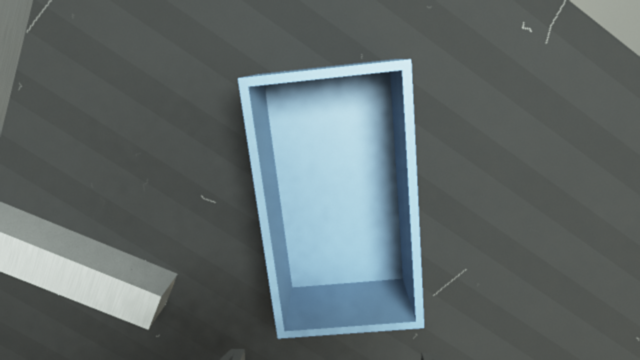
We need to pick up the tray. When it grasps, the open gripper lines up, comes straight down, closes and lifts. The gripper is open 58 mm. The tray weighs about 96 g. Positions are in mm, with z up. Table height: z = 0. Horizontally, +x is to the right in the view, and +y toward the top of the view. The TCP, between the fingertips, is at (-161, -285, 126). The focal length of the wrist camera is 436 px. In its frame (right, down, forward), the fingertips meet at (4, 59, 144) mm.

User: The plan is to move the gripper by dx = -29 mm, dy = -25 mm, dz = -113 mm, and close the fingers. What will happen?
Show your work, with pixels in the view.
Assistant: Open fingertips: (236, 267) and (332, 268)
Their height above the table: 13 mm
Way in: clear.
The fingers overlap it by 36 mm from their tips.
Width at the pads: 4 mm
Once gripped, the pads press on it head-on.
Weight: about 96 g
Center of mass: (337, 193), 58 mm horizontally from the middle of where it's gripped
The pads can hold that.
Answer: It's held firmly, and lifts cleanly.

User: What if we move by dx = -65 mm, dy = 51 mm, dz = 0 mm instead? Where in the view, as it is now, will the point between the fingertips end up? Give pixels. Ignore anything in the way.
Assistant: (118, 209)

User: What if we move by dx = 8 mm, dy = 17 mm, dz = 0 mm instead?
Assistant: (356, 314)

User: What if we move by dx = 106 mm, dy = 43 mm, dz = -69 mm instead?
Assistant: (570, 180)

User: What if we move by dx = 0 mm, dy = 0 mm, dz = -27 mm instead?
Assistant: (332, 312)

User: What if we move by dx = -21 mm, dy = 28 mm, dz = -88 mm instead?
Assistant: (293, 195)

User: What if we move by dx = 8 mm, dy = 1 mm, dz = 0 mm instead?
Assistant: (356, 357)

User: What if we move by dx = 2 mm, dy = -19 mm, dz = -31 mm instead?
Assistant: (337, 347)
